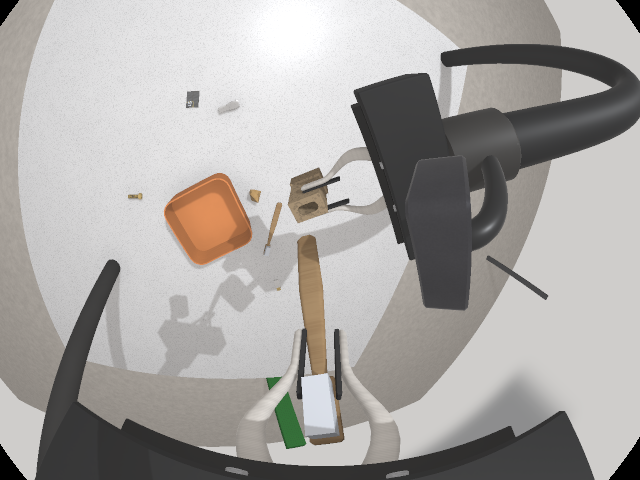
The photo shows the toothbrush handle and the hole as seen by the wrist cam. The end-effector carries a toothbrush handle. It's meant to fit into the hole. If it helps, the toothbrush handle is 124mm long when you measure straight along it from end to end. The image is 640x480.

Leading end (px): (306, 237)
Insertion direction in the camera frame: [-0.01, -0.57, 0.82]
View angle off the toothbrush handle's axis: 33 degrees
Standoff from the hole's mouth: 28.0 mm
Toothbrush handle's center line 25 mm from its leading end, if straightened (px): (305, 261)
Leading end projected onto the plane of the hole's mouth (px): (307, 216)

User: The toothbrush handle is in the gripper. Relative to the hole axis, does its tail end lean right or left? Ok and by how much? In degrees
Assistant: 4 degrees right

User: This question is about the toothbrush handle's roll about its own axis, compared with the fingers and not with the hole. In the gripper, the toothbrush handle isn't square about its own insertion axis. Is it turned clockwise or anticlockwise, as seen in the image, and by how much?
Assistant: anticlockwise, 13°

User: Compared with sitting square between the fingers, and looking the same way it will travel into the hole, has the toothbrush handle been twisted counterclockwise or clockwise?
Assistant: counterclockwise

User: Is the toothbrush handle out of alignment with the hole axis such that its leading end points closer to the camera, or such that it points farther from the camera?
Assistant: Farther

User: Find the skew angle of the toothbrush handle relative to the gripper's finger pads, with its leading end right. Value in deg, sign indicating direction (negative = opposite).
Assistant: -6

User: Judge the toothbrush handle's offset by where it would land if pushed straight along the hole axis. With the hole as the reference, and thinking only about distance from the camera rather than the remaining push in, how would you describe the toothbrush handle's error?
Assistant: Further from the camera than the target

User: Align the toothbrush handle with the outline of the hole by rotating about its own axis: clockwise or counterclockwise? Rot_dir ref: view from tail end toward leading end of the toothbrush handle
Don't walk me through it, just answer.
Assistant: Counterclockwise
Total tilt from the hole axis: 5 degrees
